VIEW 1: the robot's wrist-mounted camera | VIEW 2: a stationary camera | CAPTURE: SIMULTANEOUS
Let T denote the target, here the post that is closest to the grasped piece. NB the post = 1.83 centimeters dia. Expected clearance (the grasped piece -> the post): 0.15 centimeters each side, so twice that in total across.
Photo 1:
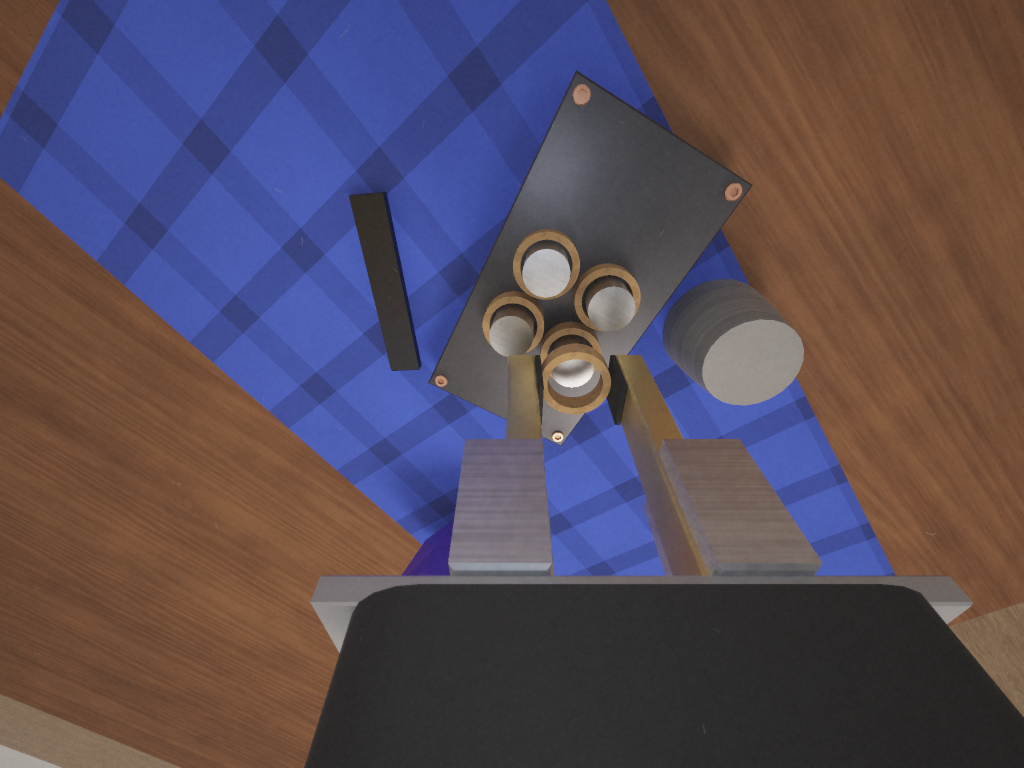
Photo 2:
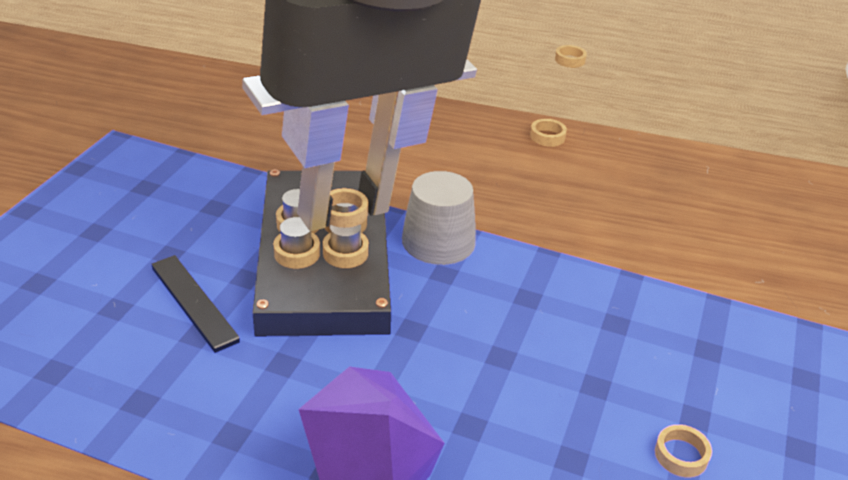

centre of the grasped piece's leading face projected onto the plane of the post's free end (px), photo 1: (572, 365)
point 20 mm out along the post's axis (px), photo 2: (345, 199)
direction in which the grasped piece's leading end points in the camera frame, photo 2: [-0.05, 0.78, 0.62]
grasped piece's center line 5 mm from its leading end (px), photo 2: (344, 207)
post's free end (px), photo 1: (572, 368)
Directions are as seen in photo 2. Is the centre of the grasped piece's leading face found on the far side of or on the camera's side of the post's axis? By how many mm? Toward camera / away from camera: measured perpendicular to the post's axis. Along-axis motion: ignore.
far side, 1.2 mm
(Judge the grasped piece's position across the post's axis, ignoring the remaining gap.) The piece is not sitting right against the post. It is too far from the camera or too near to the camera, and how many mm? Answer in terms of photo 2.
Too far from the camera, by 1.2 mm.
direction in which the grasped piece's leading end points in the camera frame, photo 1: [0.08, -0.47, 0.88]
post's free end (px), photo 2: (345, 226)
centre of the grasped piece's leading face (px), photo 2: (344, 213)
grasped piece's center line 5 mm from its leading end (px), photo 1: (574, 380)
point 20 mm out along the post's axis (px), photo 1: (575, 391)
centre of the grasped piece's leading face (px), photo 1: (573, 374)
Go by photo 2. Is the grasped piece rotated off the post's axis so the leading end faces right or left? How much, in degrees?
0 deg
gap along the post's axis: 8.5 mm
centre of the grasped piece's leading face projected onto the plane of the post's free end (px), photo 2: (344, 225)
